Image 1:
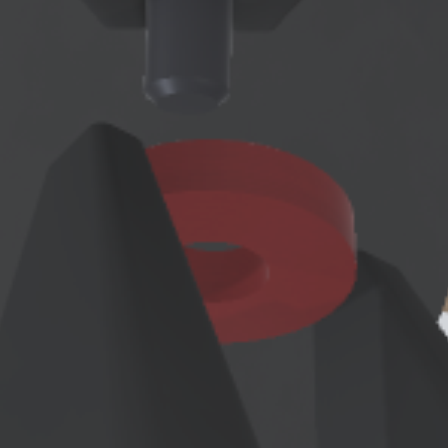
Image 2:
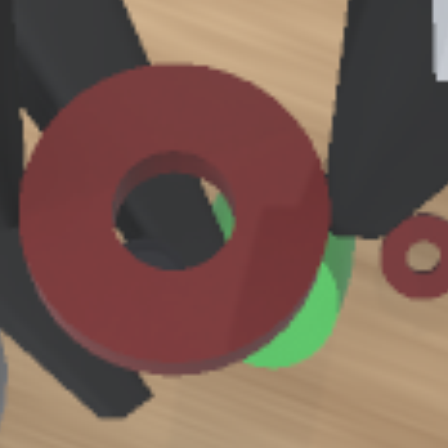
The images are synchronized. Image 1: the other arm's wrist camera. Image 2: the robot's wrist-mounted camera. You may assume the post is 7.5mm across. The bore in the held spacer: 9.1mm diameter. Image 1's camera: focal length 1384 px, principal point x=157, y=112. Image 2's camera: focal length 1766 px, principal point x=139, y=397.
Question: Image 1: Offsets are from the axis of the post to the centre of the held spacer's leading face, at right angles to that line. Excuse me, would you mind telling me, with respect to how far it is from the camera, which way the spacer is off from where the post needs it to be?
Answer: Too near the camera
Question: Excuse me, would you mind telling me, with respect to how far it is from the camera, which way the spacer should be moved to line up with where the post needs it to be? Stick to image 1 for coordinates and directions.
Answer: Farther from the camera
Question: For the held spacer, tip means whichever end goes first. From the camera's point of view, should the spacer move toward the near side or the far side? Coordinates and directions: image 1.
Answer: Toward the far side.
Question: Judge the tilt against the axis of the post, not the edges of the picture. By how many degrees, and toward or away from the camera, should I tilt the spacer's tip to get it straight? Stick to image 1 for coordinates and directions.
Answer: 18 degrees, toward the camera.
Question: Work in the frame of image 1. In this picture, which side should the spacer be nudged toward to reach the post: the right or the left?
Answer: It should be nudged toward the left.
